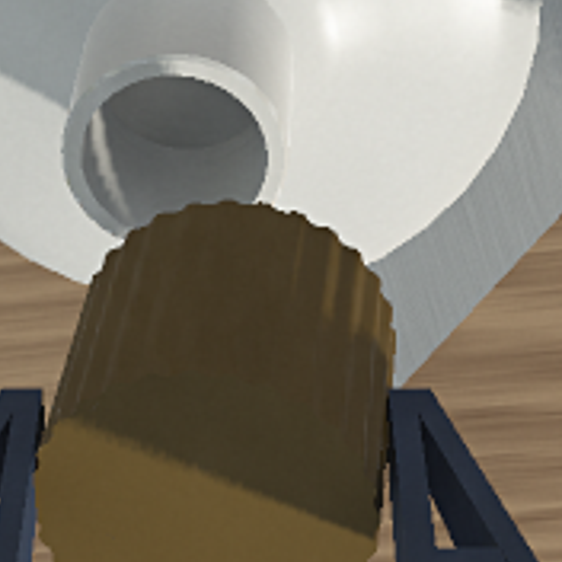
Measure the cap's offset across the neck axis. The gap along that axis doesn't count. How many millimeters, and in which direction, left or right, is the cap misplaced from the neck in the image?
7.1 mm, right

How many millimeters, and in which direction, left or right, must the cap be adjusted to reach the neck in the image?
7.1 mm, left

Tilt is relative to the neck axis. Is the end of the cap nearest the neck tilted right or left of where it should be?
right

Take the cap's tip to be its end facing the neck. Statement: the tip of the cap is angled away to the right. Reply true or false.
true

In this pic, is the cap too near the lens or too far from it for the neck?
Too far

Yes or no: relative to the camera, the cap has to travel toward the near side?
Yes
